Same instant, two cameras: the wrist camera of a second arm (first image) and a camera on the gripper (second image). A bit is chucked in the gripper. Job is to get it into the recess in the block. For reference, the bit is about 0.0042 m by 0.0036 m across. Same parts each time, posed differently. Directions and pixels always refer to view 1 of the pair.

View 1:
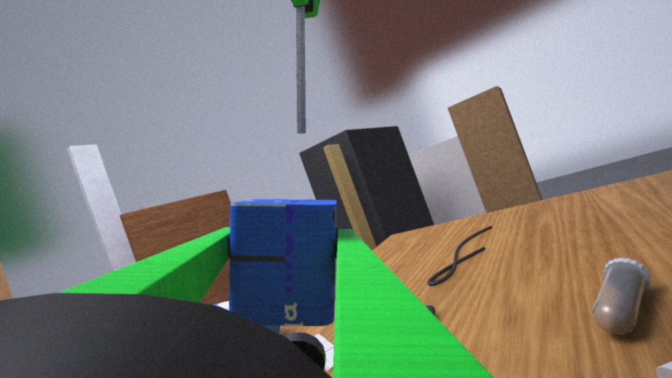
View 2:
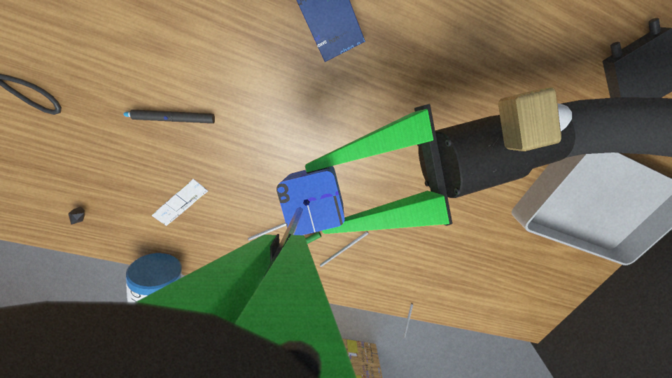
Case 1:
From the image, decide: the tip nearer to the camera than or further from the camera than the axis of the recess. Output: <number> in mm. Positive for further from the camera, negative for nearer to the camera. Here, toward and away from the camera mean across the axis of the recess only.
0
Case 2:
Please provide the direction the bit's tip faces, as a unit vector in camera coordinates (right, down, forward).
[0.01, 1.00, -0.01]
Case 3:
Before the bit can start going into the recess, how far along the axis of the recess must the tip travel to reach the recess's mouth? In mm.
28 mm

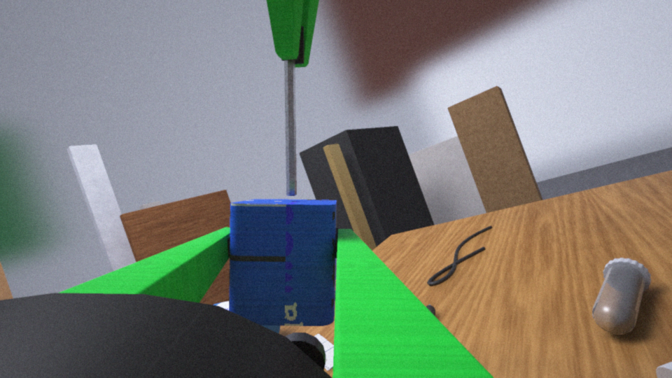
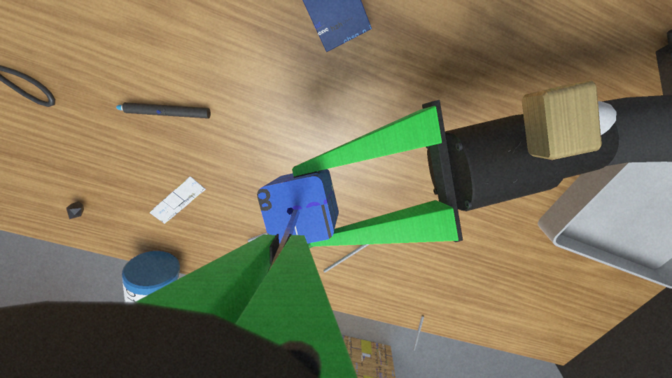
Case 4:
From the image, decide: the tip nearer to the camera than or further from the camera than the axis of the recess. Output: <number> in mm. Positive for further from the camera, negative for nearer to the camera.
-3
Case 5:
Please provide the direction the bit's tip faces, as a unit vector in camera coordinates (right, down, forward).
[0.00, 0.99, 0.11]
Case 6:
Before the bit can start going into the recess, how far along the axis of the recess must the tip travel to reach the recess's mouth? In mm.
3 mm

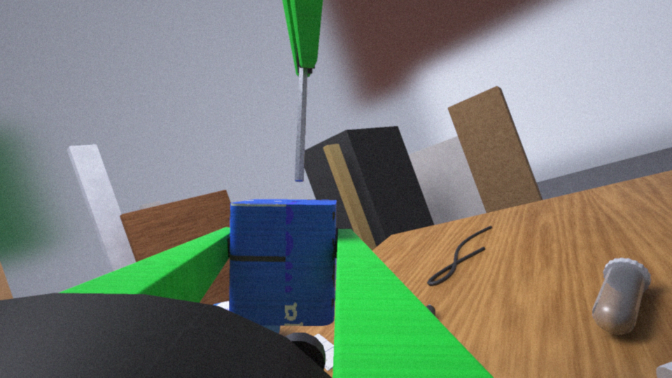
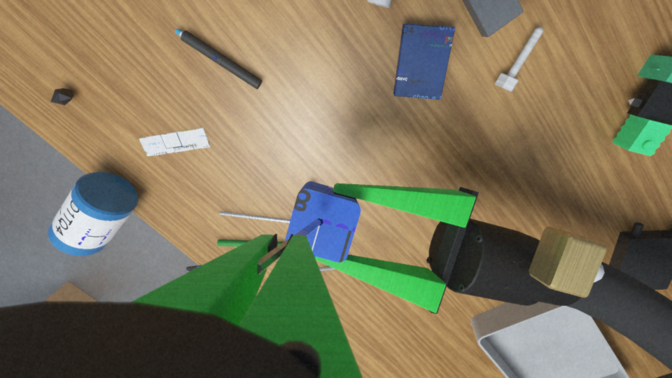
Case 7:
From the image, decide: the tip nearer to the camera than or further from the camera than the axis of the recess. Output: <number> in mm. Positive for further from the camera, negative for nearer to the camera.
1
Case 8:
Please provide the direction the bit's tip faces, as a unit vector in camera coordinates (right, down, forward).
[-0.01, 0.98, -0.20]
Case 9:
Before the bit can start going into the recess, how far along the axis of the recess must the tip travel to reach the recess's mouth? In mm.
8 mm

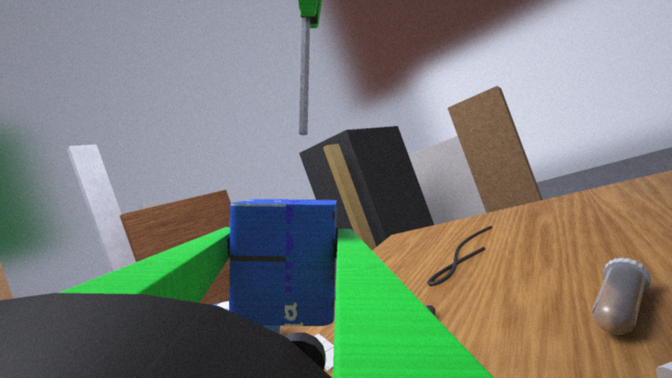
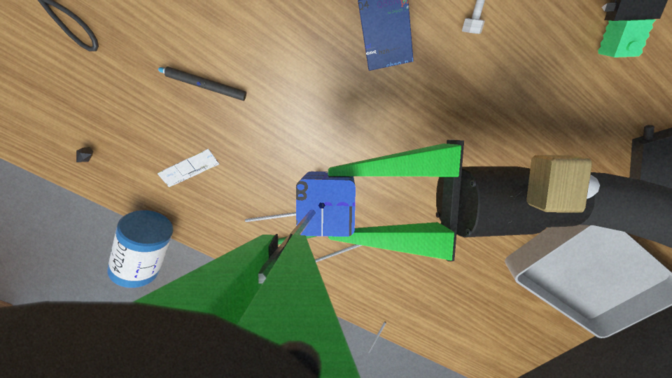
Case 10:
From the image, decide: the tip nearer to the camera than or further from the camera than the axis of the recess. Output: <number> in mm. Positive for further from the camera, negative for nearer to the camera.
3
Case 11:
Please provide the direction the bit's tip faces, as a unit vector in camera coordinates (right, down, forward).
[-0.01, 1.00, -0.10]
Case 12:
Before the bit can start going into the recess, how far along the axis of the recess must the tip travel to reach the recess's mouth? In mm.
28 mm

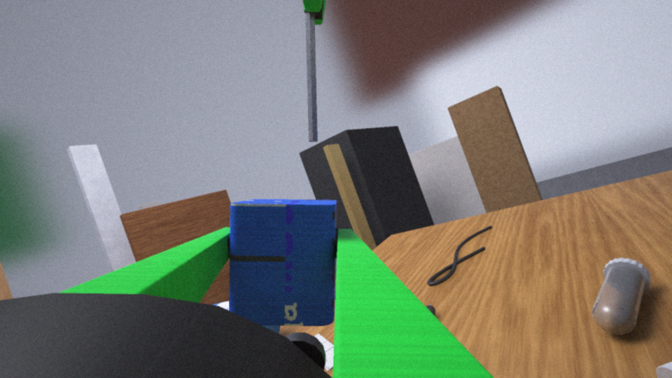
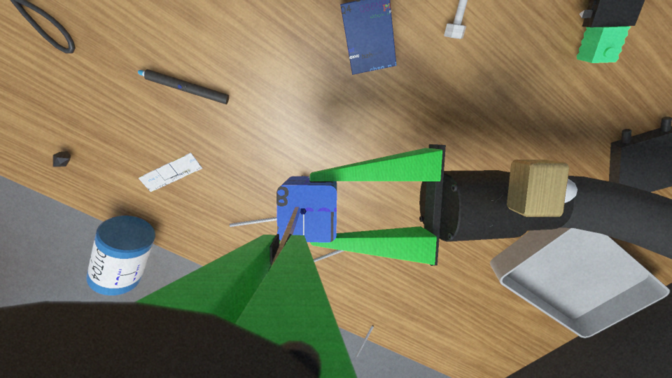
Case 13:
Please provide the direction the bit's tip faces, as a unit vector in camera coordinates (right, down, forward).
[0.03, 1.00, 0.02]
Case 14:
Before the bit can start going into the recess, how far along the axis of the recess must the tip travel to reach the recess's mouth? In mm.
25 mm

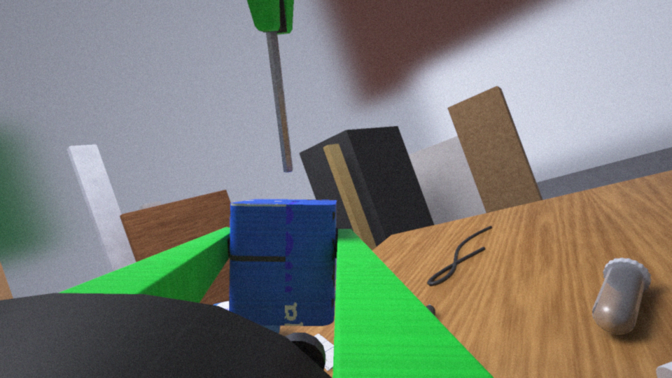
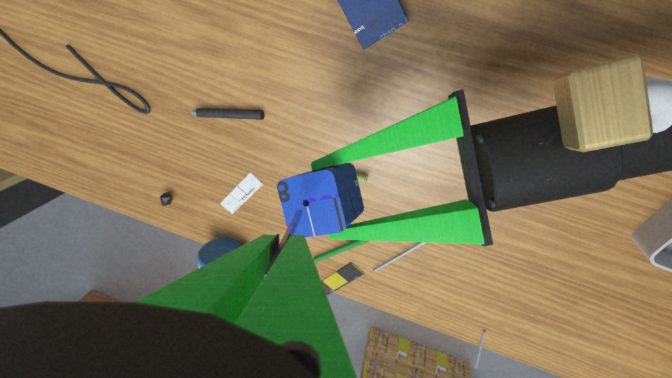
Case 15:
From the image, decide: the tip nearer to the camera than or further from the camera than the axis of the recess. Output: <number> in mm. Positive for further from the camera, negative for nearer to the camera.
-1
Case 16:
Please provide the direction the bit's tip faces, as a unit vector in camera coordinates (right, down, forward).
[0.06, 0.94, 0.33]
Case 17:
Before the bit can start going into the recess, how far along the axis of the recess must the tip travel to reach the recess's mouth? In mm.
12 mm
